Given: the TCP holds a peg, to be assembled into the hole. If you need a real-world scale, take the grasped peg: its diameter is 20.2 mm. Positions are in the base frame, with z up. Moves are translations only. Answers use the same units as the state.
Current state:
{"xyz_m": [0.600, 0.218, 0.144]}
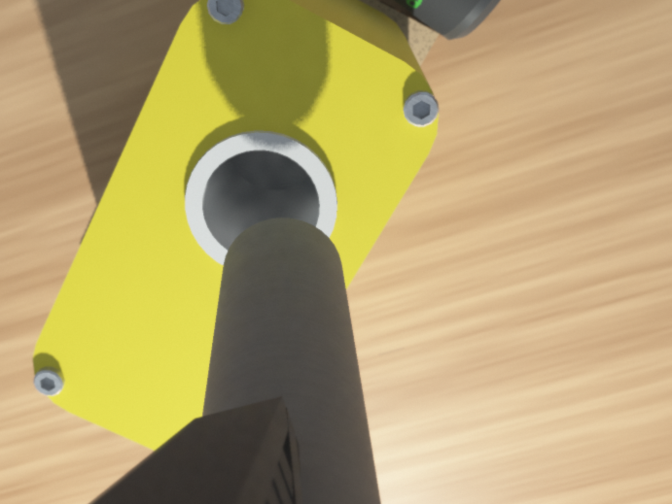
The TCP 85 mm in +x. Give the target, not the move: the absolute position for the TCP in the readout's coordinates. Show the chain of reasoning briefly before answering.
Now at [0.600, 0.218, 0.144]
Move by [0.085, 0.000, 0.000]
x: 0.600 + 0.085 = 0.685
y: 0.218 + 0.000 = 0.218
z: 0.144 + 0.000 = 0.144
=> [0.685, 0.218, 0.144]
